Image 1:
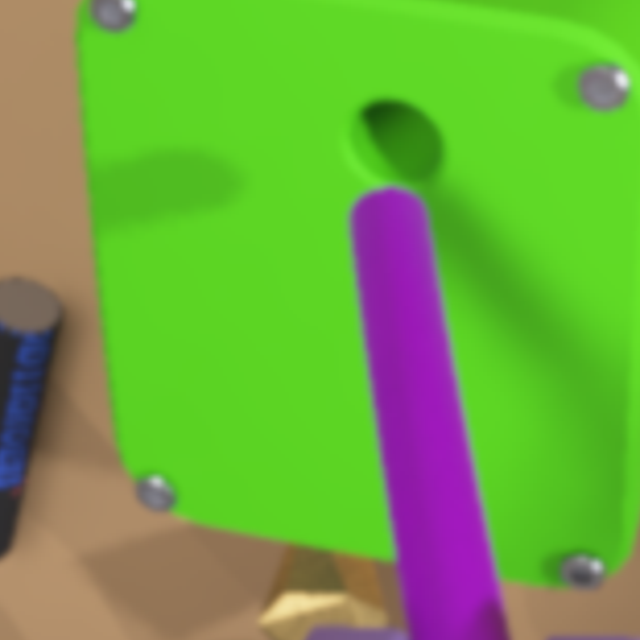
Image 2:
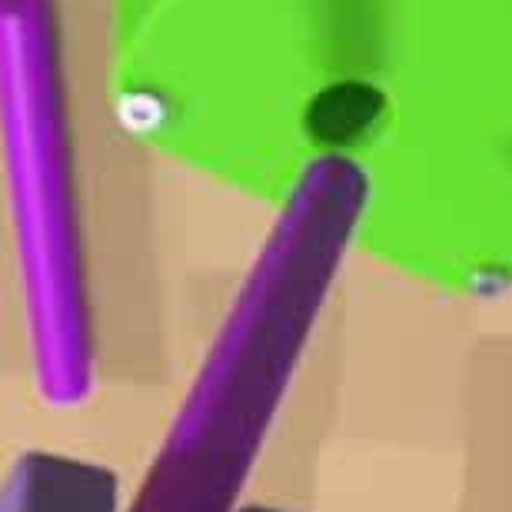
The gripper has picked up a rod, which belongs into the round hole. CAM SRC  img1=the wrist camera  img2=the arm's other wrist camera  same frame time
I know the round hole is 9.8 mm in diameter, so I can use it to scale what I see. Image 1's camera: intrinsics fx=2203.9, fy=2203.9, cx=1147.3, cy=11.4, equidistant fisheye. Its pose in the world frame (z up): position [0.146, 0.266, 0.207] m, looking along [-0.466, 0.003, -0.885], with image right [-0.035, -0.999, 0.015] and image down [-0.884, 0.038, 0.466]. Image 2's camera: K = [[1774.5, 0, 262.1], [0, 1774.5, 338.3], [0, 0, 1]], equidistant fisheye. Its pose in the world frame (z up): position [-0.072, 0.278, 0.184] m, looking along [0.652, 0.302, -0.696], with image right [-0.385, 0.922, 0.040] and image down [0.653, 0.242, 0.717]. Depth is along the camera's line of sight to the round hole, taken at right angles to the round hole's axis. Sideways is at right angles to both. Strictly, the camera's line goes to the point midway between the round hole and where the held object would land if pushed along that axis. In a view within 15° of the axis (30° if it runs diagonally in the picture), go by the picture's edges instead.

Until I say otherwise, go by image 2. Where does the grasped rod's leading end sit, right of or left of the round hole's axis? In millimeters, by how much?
Left, 2.6 mm
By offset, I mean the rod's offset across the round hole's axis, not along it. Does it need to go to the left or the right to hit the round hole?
right
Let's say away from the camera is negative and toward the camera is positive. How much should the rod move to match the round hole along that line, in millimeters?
-1.8 mm
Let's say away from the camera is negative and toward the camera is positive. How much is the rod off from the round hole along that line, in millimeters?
+1.8 mm
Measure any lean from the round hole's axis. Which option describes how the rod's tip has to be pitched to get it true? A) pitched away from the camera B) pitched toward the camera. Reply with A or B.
B
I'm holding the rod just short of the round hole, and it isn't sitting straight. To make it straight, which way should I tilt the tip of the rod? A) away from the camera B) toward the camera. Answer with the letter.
B
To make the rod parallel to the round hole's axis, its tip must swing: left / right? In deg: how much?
Left, 15.2°
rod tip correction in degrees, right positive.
-15.2
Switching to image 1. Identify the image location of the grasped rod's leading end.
(387, 220)
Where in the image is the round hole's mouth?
(393, 146)
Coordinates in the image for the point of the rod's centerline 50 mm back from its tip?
(450, 592)
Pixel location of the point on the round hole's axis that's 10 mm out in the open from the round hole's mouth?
(365, 200)
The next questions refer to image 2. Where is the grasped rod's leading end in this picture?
(334, 185)
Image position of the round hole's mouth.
(350, 119)
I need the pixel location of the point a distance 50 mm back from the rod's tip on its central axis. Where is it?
(205, 457)
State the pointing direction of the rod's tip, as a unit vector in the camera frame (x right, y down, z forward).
[0.25, -0.53, 0.81]
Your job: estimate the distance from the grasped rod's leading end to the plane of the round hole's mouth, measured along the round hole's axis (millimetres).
13.1 mm
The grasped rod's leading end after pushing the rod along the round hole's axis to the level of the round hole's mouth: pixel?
(326, 109)
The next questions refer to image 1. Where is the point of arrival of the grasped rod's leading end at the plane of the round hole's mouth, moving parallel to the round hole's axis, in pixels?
(423, 148)
